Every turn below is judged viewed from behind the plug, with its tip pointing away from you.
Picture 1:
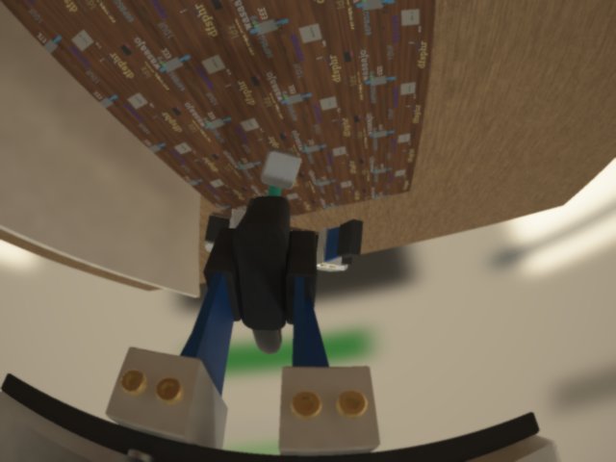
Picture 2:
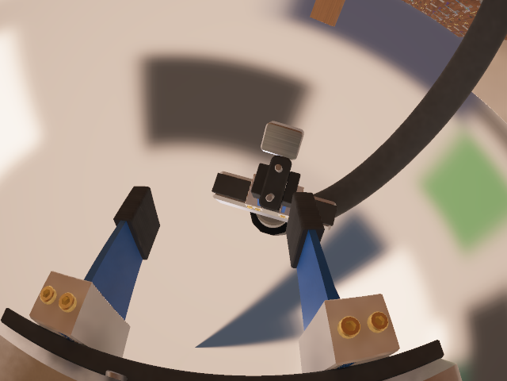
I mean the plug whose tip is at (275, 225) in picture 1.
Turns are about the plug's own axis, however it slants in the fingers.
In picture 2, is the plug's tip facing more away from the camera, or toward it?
Toward
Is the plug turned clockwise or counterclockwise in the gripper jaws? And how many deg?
1.3° counterclockwise
